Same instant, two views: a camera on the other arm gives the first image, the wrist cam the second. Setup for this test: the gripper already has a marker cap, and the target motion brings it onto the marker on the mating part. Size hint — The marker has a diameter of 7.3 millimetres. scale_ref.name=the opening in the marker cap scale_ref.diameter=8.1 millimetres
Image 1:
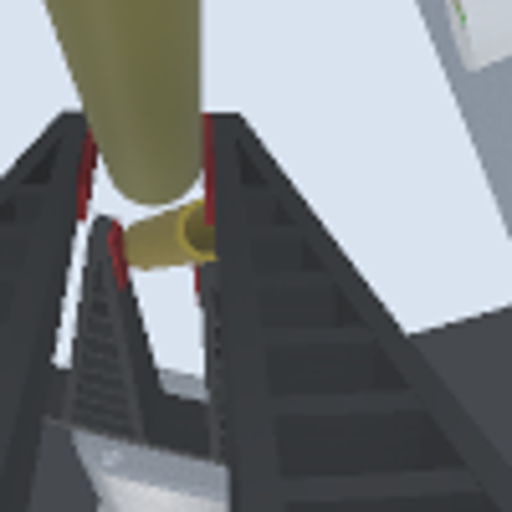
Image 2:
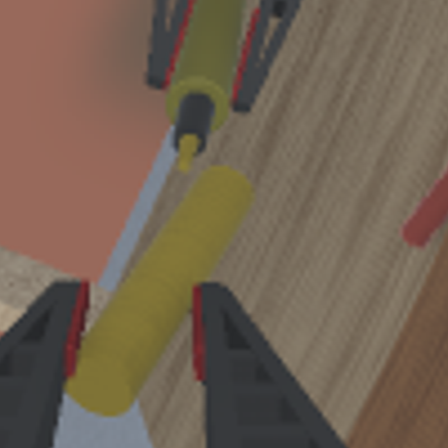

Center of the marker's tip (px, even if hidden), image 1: (159, 191)
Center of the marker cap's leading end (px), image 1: (208, 229)
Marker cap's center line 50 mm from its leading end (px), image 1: (146, 245)
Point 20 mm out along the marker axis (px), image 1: (163, 212)
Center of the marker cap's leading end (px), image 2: (225, 191)
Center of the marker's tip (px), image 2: (183, 166)
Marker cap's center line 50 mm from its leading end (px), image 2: (96, 386)
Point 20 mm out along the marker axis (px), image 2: (169, 230)
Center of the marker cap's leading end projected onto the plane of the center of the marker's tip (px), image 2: (230, 158)
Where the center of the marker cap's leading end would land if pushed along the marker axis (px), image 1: (208, 218)
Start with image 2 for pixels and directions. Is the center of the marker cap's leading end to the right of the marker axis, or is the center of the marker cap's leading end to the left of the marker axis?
Right
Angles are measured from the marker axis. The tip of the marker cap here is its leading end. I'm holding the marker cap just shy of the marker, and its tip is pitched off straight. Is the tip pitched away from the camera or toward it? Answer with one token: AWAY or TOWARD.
TOWARD
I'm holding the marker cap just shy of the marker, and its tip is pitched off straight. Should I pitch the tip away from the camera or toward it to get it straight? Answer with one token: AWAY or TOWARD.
AWAY
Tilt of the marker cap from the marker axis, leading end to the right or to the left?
Right
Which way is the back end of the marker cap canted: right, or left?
It's canted left.
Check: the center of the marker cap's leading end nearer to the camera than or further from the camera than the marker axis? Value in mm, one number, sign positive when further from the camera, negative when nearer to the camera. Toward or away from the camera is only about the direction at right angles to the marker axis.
-3.4
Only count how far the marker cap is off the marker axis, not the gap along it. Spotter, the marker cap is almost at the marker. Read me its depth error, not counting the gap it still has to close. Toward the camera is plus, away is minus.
+3.4 mm
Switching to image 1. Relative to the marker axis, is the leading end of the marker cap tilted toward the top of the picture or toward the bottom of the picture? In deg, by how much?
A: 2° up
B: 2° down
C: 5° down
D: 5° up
C
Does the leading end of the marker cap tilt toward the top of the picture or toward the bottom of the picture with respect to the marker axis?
Down
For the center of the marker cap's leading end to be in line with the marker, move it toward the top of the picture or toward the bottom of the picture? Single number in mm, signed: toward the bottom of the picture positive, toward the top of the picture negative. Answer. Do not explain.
-4.4
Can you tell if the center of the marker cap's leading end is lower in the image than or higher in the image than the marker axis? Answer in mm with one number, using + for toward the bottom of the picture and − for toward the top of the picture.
4.4
